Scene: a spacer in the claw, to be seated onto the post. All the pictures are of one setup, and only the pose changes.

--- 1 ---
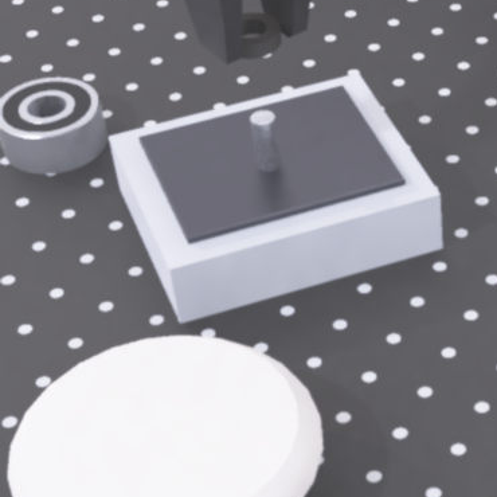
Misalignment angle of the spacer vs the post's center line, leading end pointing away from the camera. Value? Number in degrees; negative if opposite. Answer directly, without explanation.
0.0
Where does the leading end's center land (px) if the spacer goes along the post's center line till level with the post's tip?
[262, 117]

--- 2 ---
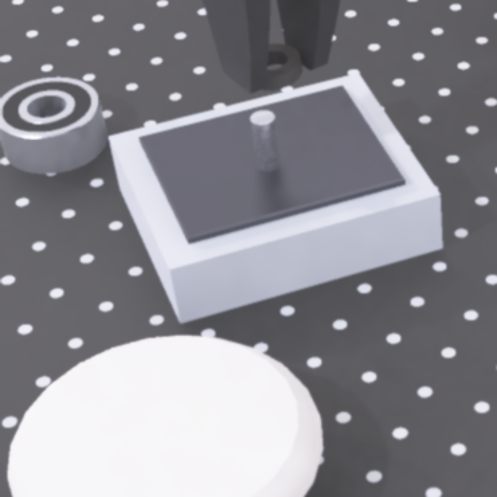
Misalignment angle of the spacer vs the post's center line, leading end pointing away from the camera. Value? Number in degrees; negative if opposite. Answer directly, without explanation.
0.8
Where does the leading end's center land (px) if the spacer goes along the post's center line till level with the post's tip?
[278, 110]

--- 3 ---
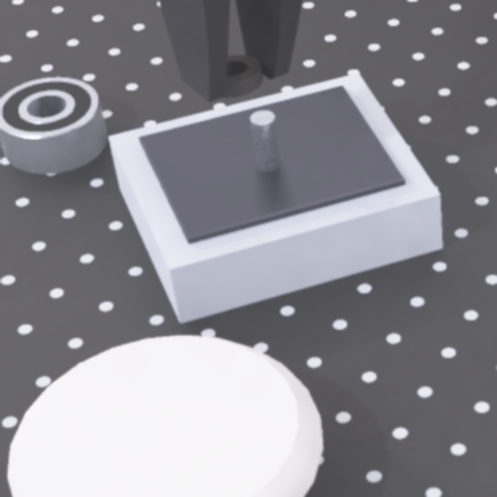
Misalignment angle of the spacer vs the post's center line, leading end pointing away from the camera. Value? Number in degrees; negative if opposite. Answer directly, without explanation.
-6.0
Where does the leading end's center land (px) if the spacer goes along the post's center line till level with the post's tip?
[240, 127]

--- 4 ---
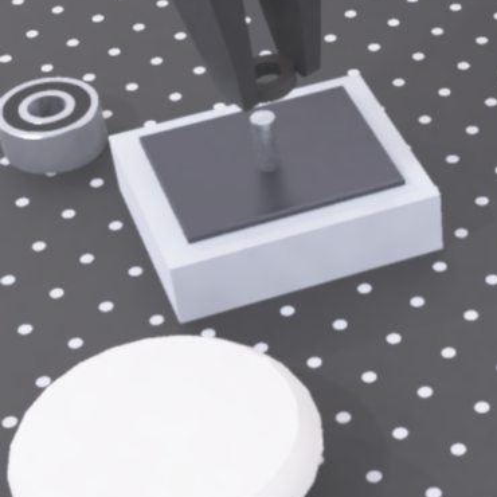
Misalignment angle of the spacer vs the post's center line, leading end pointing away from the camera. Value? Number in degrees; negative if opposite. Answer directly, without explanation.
4.3
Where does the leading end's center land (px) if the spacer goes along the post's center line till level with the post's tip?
[272, 114]
